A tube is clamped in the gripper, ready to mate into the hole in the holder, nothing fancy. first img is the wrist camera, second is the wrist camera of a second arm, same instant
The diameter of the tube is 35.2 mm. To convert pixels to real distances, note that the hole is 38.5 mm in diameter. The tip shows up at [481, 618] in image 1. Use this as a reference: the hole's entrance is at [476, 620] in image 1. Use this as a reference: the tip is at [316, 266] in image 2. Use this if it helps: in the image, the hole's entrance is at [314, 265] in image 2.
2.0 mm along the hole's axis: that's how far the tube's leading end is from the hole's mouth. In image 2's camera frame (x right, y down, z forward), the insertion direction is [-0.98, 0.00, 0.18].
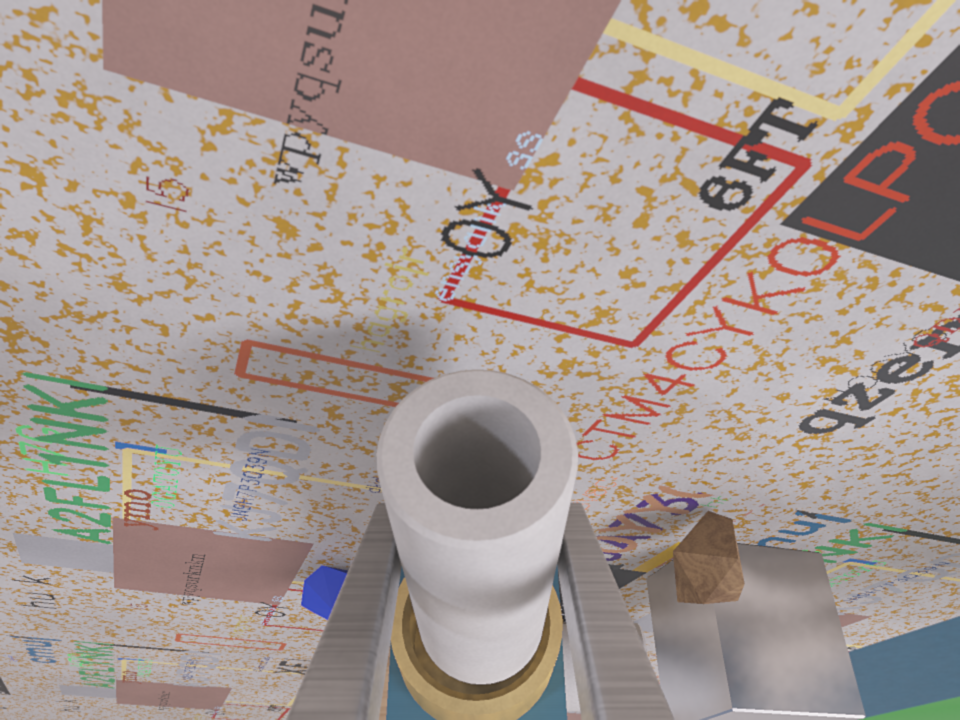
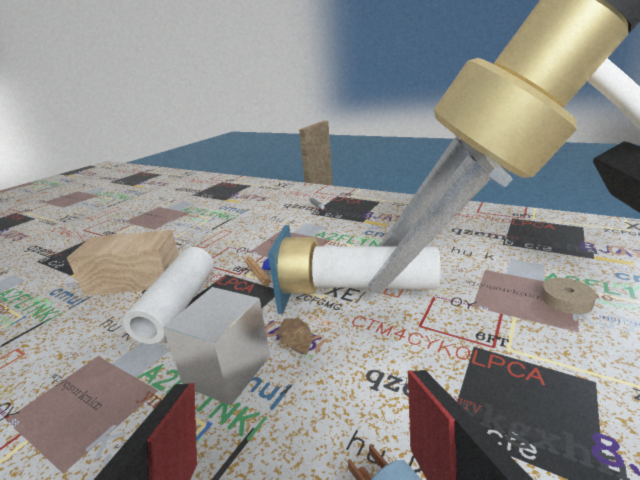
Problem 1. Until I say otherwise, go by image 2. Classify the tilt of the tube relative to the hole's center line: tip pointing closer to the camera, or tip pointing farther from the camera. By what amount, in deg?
0°
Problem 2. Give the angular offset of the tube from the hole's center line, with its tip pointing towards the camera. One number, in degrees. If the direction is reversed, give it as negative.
0
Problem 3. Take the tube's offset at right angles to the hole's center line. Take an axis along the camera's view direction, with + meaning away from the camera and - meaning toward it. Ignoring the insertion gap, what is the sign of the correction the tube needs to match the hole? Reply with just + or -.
+
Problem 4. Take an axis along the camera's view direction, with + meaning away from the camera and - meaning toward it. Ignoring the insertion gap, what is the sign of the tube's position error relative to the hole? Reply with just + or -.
-
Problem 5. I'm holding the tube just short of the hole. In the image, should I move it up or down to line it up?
up
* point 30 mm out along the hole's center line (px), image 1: [475, 587]
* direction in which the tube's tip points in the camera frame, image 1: [0.01, 0.57, 0.82]
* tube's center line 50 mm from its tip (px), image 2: [374, 267]
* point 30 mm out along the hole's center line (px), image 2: [348, 266]
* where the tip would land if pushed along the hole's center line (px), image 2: [314, 266]
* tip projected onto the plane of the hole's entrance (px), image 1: [481, 620]
